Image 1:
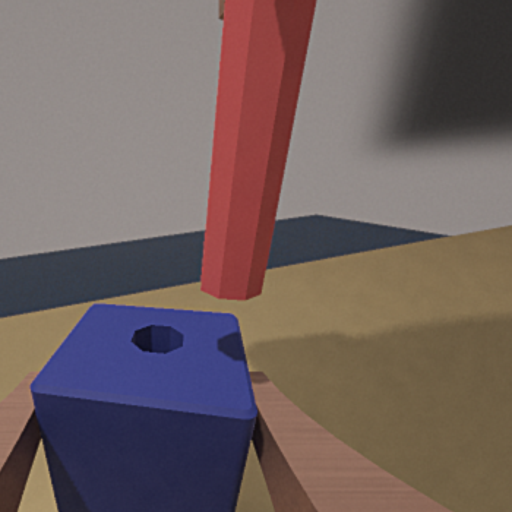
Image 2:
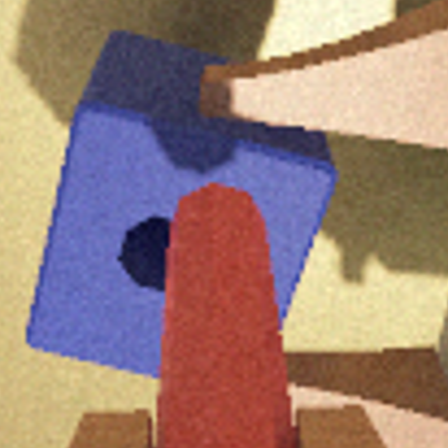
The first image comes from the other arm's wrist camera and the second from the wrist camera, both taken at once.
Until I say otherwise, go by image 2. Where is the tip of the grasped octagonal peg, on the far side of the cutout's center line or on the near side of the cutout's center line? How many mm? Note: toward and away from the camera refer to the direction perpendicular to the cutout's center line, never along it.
15.9 mm to the near side

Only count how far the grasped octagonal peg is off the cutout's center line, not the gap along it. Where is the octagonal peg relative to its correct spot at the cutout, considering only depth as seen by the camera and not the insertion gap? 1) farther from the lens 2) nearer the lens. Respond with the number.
2

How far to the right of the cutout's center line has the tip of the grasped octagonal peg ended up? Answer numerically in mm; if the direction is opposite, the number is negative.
+8.7

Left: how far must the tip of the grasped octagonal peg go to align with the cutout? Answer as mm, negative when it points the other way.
+8.7

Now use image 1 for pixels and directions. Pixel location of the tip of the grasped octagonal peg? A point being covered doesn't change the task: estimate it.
(229, 287)

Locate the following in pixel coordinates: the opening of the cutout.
(157, 338)

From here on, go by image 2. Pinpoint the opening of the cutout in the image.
(161, 255)

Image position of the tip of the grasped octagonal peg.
(217, 225)

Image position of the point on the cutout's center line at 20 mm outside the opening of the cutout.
(154, 315)

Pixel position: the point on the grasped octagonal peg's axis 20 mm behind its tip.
(219, 294)

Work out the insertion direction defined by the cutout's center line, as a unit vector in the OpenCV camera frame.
[0.04, -0.43, 0.90]

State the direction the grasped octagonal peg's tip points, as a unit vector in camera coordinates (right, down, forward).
[0.03, -0.44, 0.90]

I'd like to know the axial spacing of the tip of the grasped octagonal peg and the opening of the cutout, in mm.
19.0

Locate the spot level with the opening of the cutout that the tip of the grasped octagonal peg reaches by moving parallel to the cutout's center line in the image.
(217, 175)

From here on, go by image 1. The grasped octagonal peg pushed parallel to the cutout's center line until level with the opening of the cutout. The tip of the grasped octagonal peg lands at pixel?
(220, 355)

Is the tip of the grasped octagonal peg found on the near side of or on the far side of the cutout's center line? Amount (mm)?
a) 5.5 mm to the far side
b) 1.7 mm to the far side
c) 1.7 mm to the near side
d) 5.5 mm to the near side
d
